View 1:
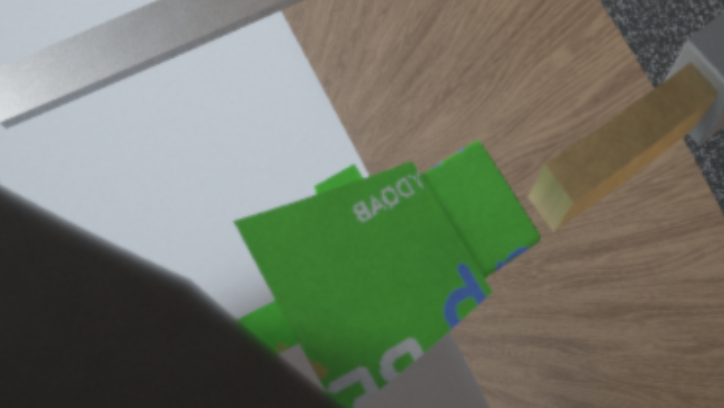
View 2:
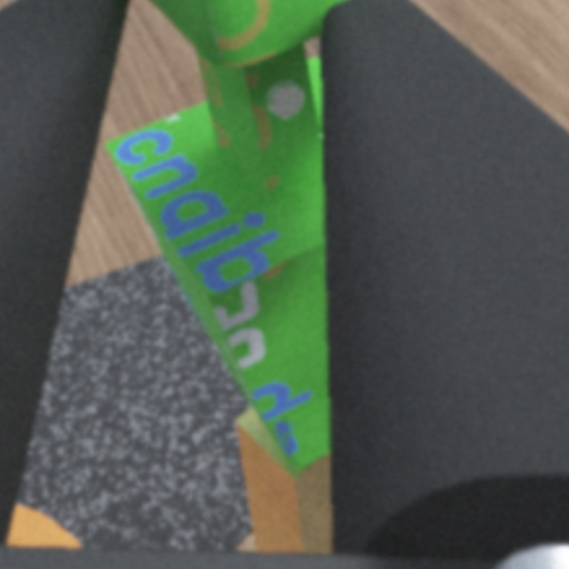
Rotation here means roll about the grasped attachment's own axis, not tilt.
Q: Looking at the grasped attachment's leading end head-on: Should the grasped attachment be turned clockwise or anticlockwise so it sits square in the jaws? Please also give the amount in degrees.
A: 28° anticlockwise
